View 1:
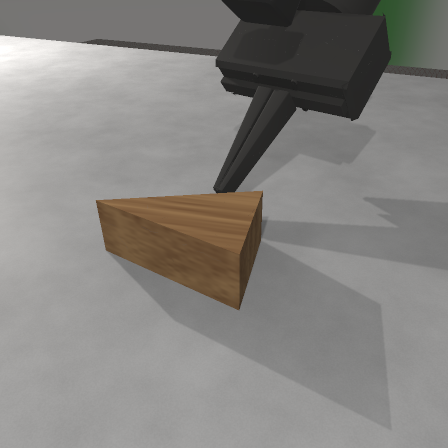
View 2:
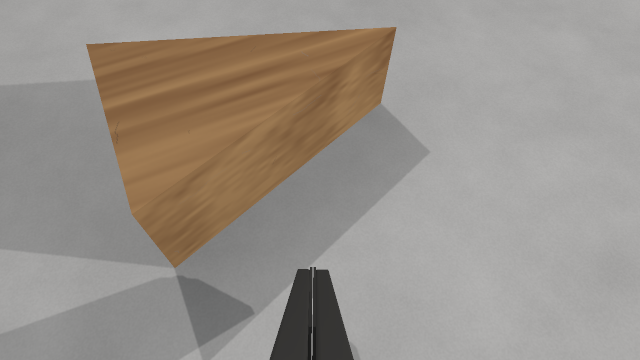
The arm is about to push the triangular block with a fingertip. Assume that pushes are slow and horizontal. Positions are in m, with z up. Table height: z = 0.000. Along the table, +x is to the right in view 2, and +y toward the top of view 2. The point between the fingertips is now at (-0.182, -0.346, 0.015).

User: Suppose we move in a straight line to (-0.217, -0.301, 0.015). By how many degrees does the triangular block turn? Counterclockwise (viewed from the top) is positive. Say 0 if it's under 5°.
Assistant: -21
